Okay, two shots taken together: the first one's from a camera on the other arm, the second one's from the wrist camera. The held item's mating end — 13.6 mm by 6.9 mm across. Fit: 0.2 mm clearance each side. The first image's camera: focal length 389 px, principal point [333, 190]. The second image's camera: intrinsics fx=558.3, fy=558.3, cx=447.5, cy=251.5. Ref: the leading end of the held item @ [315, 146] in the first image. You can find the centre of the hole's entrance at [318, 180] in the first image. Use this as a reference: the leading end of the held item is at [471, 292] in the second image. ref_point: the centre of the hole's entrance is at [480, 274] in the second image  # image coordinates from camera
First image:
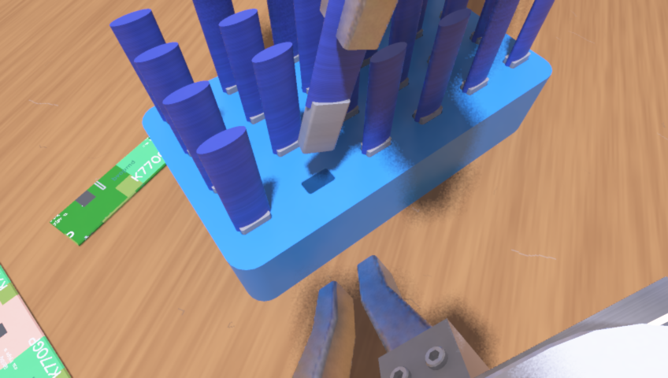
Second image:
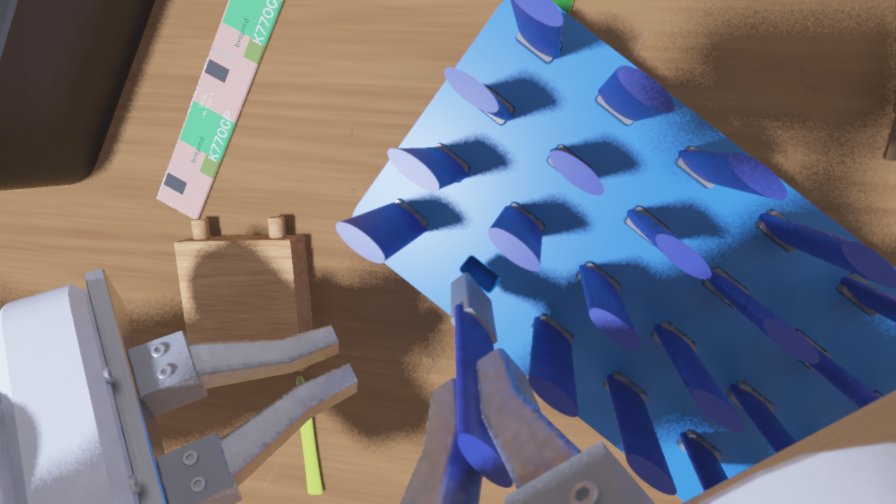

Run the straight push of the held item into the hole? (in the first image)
No. Swing the held item's rear end 13.9° left and 5.5° to the near side, pivoting on its tip. Roll it 15.5° counterclockwise, as seen from its rear end. Then push it straight in.
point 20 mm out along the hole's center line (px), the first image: [316, 153]
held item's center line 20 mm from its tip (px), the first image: [326, 106]
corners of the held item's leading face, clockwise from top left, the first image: [297, 141], [328, 138], [334, 150], [302, 154]
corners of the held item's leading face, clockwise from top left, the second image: [450, 283], [466, 271], [491, 300], [475, 312]
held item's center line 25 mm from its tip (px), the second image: [474, 332]
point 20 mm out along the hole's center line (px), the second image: [472, 288]
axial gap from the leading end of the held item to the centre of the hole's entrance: 24 mm
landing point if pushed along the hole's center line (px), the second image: [480, 274]
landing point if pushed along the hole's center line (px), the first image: [318, 180]
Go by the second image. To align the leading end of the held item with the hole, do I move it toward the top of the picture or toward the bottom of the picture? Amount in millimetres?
0 mm
